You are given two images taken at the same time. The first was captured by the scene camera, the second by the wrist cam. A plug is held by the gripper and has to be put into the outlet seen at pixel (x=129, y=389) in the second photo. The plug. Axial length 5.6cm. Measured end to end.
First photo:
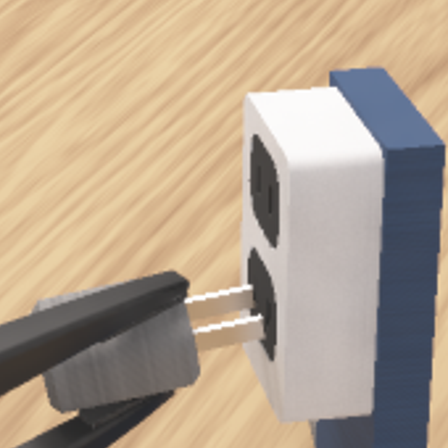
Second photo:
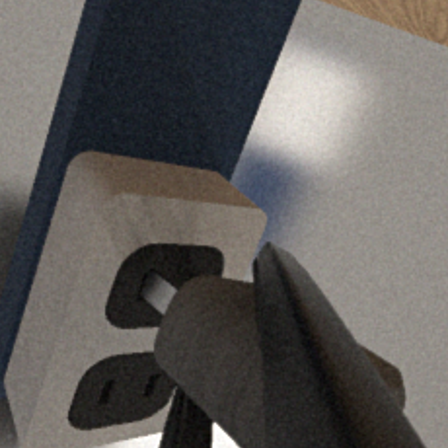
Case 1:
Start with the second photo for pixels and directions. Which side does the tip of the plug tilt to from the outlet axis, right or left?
Left

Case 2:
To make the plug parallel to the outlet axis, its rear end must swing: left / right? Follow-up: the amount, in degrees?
Left, 9 deg
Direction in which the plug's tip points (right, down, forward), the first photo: [0.98, -0.21, -0.03]
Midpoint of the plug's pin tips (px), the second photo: x=168, y=283

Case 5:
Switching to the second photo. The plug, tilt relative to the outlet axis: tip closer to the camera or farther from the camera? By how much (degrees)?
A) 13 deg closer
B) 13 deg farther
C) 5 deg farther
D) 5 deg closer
C

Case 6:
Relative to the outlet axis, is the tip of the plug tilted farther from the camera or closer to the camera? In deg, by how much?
Farther, 5 deg
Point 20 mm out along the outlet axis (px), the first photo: x=184, y=197
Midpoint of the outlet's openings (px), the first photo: x=264, y=190

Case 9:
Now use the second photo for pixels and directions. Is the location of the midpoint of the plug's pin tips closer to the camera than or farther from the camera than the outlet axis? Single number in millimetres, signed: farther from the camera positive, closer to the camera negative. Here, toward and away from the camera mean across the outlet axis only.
-25.5

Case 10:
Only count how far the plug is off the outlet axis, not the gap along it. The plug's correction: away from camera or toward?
Away from the camera.

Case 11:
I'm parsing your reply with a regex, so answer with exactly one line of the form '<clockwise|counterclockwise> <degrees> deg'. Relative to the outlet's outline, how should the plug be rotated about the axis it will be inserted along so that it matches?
counterclockwise 9 deg

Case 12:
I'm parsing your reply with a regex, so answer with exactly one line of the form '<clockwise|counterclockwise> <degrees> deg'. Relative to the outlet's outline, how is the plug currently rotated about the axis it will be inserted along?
clockwise 9 deg

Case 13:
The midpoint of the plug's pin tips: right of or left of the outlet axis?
Right

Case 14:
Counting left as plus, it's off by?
-20.9 mm
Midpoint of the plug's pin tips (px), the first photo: x=259, y=310
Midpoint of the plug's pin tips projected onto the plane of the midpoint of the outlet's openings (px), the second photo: x=166, y=281
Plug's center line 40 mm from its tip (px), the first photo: x=104, y=344
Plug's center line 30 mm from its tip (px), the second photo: x=249, y=348
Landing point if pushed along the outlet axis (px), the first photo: x=262, y=310
